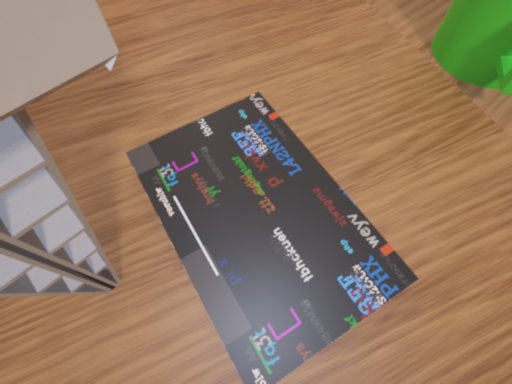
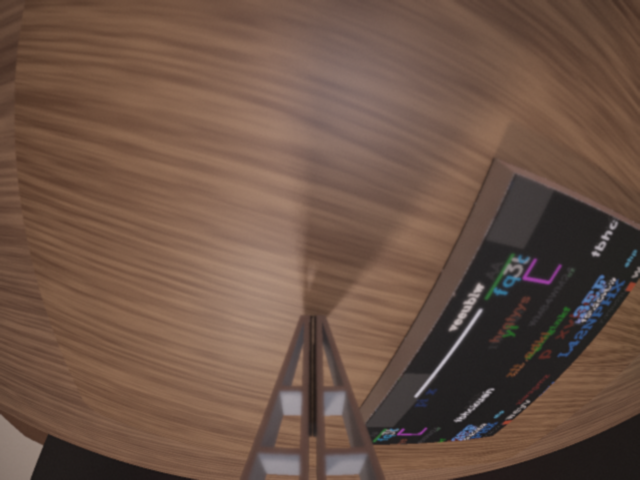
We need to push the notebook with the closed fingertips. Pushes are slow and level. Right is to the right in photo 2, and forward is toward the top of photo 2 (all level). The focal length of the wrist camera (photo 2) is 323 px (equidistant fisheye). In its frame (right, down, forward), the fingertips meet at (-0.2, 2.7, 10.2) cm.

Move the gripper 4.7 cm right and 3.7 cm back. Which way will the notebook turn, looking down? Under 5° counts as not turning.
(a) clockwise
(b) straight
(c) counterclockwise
c

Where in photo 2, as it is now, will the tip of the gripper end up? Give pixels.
(426, 378)

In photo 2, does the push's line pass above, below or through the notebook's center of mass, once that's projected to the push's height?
Below it
